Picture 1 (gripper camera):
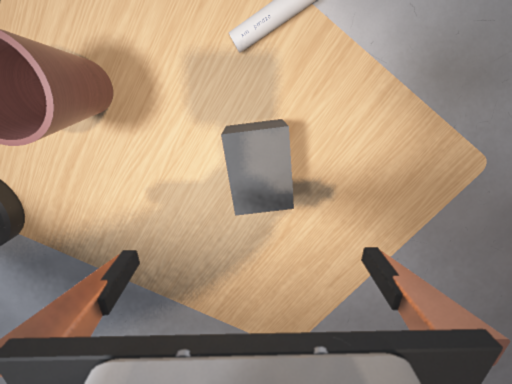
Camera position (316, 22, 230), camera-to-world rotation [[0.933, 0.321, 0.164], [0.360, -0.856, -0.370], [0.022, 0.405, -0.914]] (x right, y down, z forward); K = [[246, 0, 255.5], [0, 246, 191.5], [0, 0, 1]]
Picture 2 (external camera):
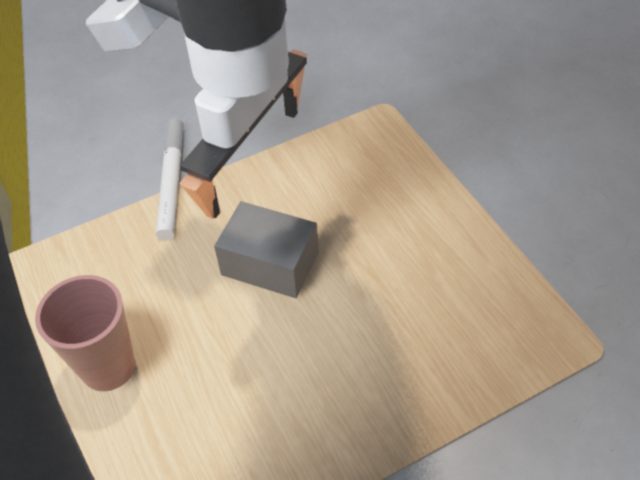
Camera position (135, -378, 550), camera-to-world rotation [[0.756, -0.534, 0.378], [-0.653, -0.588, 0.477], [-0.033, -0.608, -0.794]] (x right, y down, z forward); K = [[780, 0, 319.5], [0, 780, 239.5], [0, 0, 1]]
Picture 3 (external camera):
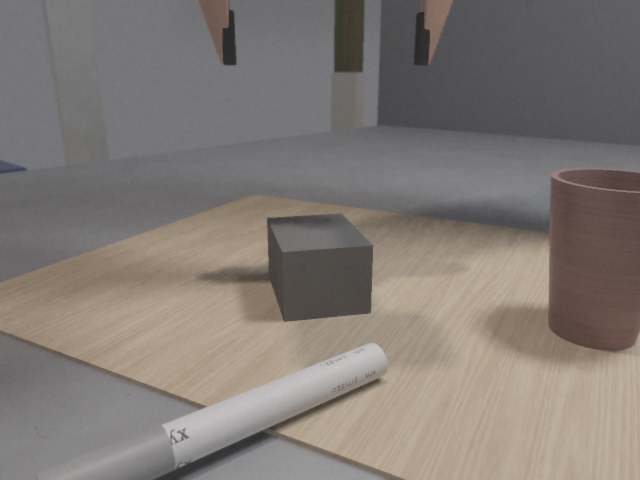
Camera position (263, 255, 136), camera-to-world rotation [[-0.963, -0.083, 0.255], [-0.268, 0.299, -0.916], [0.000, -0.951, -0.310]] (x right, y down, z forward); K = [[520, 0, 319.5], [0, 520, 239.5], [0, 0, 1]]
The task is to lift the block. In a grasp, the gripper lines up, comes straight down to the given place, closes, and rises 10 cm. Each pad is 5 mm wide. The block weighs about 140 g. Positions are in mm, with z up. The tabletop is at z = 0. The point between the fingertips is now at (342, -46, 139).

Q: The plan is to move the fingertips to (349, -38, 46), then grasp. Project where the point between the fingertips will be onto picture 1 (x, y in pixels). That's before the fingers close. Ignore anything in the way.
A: (262, 175)

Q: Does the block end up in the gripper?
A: No.
